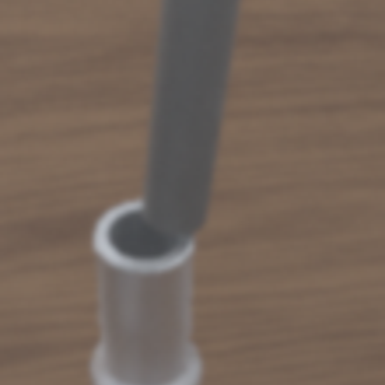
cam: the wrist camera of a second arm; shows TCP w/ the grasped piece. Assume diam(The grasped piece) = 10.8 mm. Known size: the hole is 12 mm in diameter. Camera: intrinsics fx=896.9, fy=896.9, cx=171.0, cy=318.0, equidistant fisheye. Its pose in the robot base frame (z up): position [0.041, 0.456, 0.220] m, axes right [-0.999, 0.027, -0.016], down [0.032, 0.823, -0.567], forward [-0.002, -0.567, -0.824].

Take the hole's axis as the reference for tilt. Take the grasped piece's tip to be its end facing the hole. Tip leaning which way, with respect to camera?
Toward the camera.
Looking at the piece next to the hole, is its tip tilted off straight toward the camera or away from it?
Its tip is tilted off toward the camera.
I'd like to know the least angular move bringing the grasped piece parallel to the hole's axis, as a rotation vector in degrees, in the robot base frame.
[-4, 5, 0]
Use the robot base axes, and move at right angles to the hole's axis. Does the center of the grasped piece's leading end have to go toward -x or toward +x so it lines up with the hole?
+x
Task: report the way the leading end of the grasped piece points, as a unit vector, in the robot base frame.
[0.11, 0.16, -0.98]
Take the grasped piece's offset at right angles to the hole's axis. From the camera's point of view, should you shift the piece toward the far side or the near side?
The near side
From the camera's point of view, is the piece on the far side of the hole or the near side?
The far side
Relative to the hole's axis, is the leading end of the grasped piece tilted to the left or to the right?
left
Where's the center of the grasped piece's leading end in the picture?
(174, 213)
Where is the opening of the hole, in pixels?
(144, 233)
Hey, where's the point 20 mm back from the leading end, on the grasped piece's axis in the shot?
(187, 110)
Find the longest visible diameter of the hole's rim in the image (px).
75 px
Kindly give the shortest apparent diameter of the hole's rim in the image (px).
53 px
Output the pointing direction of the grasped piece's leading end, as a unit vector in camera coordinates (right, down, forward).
[-0.09, 0.69, 0.72]
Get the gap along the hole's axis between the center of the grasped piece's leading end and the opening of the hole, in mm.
0.7 mm
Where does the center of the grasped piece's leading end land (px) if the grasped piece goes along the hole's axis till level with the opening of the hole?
(174, 216)
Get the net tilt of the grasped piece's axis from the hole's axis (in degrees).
6°
